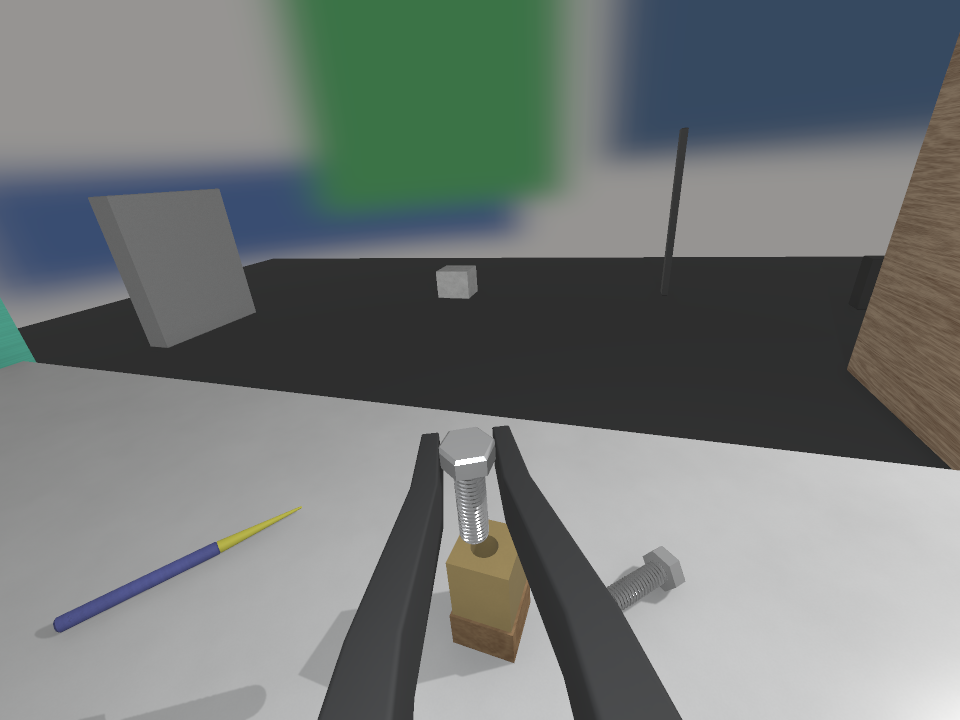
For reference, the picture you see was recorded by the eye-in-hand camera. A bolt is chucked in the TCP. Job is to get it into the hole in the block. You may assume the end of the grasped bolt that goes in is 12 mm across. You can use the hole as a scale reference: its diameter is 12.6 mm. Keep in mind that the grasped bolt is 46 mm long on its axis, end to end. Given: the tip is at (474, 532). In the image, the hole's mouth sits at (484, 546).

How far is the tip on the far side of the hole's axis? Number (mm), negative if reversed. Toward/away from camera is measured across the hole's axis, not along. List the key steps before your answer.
Tip at (474, 532), hole at (484, 546)
Gap along the axis ≈ 20.8 mm
Pushed straight in, it lands at (477, 568)
Its miss has a component of 22.0 px nearer to the camera
Scale that way ≈ 1.94 px/mm
Offset = 22.0 / 1.94 = 11.3 mm
Answer: -11.3

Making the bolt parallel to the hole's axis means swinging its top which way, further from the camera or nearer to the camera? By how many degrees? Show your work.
Tip at (474, 532)
30 mm back along its center line: (469, 476)
If it were straight, that would be at (468, 472)
The difference has a component of 3.6 px nearer to the camera
At about 1.79 px/mm, that's 3.6 / 1.79 = 2.0 mm
Its top leans asin(2.0 / 30) = 4° that way, so its tip points further from the camera
Answer: Further, 4°
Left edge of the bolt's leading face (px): (460, 533)
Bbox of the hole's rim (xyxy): [470, 534, 498, 557]
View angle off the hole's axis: 42°
